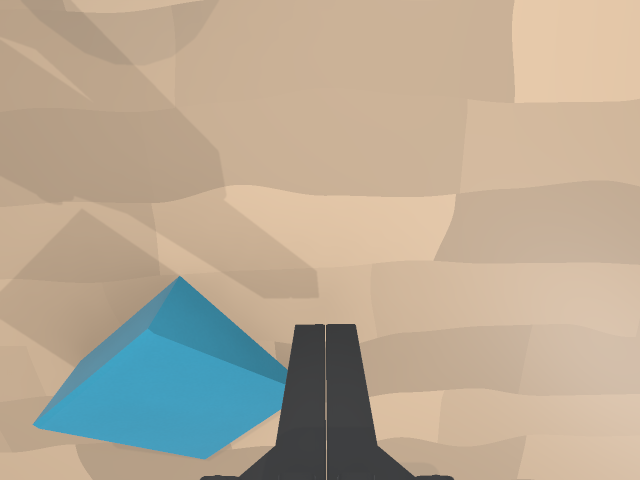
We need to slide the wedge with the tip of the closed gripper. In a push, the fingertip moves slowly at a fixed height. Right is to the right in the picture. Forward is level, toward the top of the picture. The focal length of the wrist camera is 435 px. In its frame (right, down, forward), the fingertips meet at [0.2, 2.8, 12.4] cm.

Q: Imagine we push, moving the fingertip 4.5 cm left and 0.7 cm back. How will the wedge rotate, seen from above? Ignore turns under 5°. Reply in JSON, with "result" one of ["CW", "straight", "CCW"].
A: {"result": "CCW"}

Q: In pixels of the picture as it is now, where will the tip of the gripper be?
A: [170, 354]

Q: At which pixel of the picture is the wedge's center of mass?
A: [168, 379]

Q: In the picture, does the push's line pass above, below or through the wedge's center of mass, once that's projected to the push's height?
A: Above it

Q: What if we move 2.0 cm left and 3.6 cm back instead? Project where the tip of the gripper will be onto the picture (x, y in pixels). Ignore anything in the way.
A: [264, 427]

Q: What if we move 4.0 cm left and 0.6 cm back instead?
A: [188, 351]

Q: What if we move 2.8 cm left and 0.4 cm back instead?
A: [230, 348]

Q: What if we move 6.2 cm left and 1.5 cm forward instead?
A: [98, 290]

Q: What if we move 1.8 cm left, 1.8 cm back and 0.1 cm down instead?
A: [265, 381]
